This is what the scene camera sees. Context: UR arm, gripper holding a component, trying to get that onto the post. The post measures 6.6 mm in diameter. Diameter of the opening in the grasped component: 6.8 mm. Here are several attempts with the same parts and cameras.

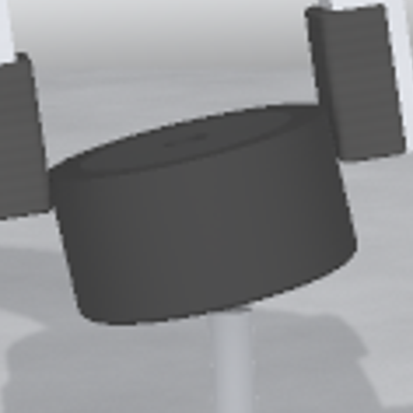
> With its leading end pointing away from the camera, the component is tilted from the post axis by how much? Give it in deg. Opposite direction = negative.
1

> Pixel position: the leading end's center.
(219, 282)

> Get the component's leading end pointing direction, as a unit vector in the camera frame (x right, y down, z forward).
[0.23, 0.97, 0.03]

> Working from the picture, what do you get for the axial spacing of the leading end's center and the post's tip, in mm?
4

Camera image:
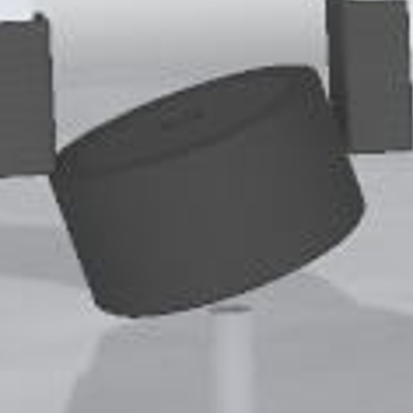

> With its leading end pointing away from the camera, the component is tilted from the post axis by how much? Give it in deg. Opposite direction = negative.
7

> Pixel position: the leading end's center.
(231, 255)

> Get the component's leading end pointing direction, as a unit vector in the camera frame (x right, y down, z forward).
[0.34, 0.93, 0.12]

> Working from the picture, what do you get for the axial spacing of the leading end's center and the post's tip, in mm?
8

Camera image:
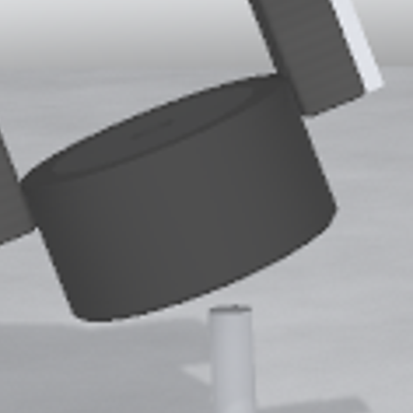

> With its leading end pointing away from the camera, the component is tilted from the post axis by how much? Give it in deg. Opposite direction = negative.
2

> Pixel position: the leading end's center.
(206, 263)

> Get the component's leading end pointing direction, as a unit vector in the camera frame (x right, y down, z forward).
[0.37, 0.93, 0.05]

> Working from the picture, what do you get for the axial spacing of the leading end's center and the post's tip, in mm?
7

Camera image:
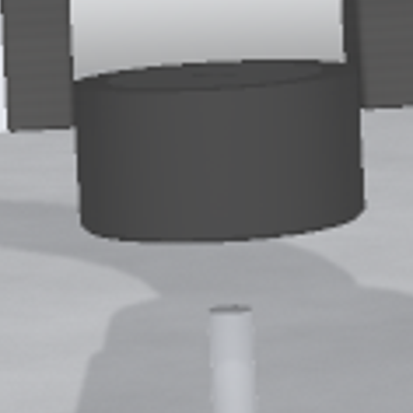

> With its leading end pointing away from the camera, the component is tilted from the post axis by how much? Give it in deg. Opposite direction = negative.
0

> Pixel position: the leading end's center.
(223, 219)

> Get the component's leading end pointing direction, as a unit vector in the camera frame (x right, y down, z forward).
[0.06, 1.00, 0.02]

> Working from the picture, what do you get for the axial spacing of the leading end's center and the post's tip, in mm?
13

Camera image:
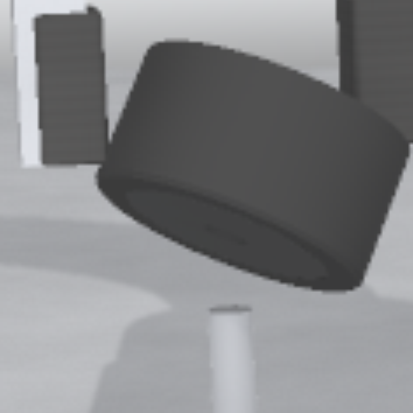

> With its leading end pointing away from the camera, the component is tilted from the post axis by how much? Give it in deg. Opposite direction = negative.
-22

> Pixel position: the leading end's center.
(226, 235)

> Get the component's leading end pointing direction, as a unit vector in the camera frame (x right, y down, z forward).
[-0.37, 0.87, -0.32]

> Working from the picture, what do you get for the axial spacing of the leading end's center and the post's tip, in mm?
11

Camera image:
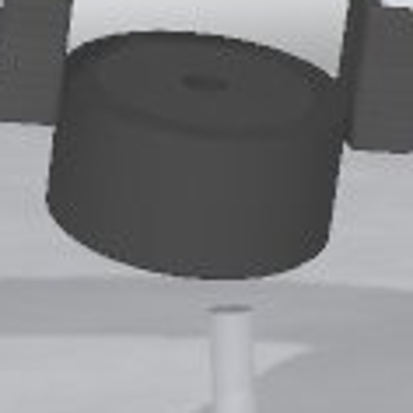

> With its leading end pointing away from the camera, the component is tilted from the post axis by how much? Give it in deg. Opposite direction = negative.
16

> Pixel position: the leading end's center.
(187, 218)

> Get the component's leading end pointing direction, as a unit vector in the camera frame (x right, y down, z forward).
[-0.12, 0.95, 0.28]

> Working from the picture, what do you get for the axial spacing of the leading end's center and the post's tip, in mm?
14

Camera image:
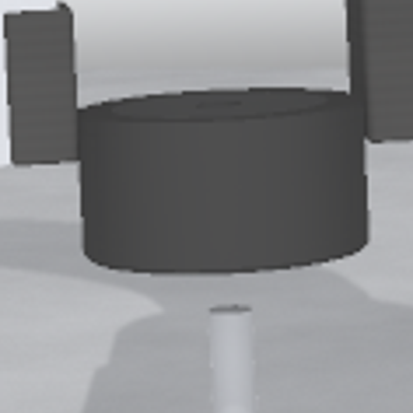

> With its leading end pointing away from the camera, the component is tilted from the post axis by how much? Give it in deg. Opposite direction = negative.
0

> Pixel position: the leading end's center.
(226, 249)

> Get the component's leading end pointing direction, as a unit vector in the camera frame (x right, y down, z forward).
[0.05, 1.00, 0.01]

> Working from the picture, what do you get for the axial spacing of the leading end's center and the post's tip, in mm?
9

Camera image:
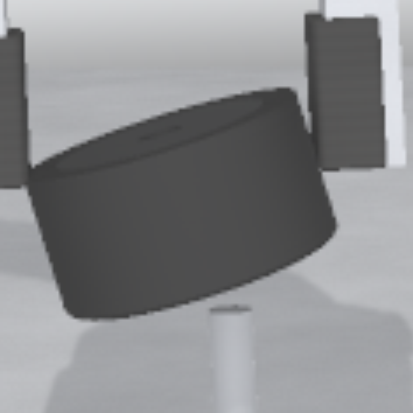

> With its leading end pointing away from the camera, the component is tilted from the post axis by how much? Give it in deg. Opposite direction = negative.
1

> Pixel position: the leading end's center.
(202, 271)

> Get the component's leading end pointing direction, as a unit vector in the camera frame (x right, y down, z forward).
[0.30, 0.95, 0.03]

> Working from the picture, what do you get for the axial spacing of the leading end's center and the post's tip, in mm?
6
